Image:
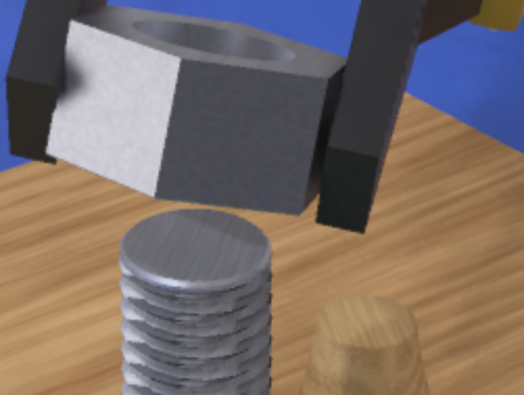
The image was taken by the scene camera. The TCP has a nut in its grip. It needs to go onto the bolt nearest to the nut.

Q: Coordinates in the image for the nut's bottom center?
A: (187, 172)
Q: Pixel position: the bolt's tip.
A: (195, 244)
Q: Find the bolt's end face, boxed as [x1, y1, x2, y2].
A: [124, 208, 266, 281]
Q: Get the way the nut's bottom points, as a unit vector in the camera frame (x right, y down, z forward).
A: [-0.18, 0.98, 0.14]
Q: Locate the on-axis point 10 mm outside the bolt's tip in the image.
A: (194, 186)
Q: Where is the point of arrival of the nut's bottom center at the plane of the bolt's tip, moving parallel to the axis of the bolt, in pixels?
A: (188, 244)
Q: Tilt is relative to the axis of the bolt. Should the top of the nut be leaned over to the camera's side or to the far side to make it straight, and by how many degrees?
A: To the camera's side, 16 degrees.
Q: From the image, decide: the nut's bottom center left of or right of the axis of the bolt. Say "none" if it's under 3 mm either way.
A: none
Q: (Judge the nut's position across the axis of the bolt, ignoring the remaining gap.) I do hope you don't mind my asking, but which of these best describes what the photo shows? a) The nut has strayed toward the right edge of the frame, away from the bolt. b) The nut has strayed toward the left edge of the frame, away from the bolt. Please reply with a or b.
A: b
